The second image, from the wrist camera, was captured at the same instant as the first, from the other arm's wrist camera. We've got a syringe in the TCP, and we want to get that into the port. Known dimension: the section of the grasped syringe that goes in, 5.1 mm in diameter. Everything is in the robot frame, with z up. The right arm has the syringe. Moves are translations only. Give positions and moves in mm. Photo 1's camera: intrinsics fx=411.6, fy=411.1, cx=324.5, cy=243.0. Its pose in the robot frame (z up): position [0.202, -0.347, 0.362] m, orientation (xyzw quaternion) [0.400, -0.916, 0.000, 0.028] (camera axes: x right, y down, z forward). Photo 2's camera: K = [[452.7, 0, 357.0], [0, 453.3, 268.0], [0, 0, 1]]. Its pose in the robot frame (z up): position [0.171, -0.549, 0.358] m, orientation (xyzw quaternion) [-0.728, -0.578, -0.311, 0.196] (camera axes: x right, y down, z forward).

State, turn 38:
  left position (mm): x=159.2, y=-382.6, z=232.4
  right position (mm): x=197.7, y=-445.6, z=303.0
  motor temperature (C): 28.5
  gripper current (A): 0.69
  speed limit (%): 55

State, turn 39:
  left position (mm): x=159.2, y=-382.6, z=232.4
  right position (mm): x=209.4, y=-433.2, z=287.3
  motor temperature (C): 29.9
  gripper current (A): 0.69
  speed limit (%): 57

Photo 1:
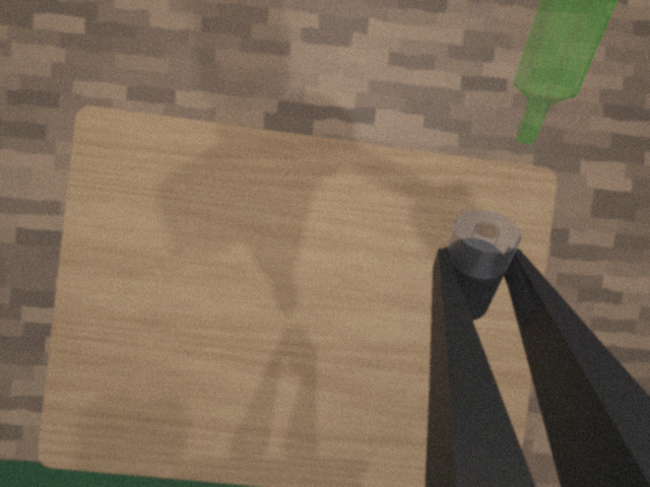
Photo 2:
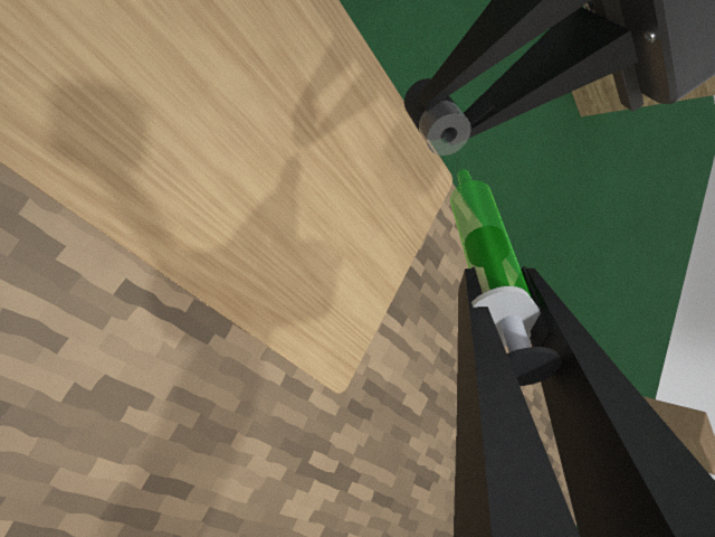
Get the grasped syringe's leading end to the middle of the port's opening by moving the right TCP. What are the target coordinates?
x=194.3, y=-416.5, z=270.7

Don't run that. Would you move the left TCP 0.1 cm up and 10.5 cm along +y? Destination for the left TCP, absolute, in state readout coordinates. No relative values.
x=159.2, y=-277.6, z=233.4
